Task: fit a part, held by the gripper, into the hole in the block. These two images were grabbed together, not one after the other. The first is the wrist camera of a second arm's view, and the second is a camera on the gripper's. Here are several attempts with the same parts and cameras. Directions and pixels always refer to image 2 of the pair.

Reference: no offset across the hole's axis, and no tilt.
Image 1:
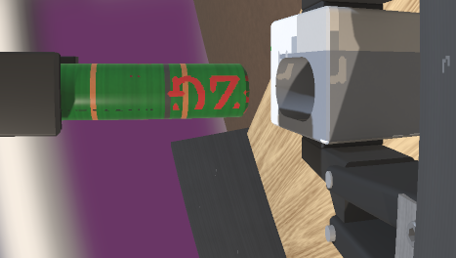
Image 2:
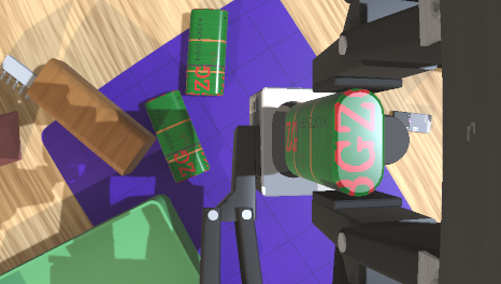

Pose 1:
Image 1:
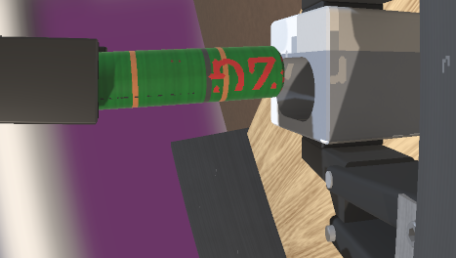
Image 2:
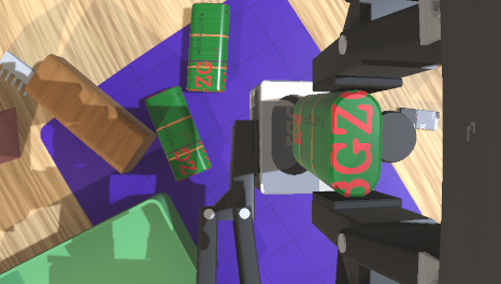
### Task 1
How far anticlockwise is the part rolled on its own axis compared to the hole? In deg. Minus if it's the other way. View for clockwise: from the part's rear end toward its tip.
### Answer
0
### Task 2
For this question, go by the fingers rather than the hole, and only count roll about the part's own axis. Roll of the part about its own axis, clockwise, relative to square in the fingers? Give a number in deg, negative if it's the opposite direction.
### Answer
0
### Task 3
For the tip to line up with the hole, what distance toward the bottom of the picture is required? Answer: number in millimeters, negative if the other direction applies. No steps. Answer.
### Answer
1
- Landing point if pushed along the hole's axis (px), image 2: (306, 131)
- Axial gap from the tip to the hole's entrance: 8 mm
